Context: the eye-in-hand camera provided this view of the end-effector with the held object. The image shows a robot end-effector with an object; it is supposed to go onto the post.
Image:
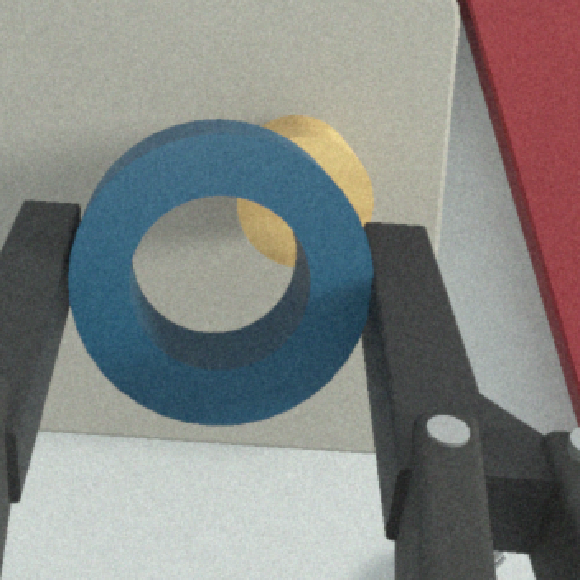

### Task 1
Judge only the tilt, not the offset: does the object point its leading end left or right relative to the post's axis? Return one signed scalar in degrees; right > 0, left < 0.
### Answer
-4

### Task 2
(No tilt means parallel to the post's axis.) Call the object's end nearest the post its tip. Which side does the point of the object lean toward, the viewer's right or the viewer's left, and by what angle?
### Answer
The viewer's left, 4°

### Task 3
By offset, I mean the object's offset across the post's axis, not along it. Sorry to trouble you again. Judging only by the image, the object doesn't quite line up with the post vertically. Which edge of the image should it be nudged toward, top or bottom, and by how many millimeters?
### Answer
Top, 7 mm

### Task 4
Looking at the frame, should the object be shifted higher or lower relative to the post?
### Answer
Higher

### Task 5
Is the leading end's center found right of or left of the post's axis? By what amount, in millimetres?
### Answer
left, 14 mm

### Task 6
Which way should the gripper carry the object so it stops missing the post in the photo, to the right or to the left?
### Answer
It should carry it to the right.

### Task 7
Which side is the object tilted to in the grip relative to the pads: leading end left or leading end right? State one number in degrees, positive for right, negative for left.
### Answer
-4

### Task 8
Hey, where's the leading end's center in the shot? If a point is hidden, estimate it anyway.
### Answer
(213,254)

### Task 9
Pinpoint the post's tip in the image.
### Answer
(304,203)

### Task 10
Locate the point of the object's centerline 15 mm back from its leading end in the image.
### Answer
(218,280)

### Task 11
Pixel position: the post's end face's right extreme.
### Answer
(373,204)

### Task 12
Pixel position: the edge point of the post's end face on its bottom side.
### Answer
(301,268)

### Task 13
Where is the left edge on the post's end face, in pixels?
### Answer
(237,201)

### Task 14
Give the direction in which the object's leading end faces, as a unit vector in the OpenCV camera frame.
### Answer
[0.07, -0.23, 0.97]

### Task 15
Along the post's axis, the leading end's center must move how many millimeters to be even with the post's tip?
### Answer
Unclear when looking along the axis: about 0 to 13 mm. A look from the side would settle it.

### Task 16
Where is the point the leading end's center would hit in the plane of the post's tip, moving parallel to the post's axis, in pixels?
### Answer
(214,242)
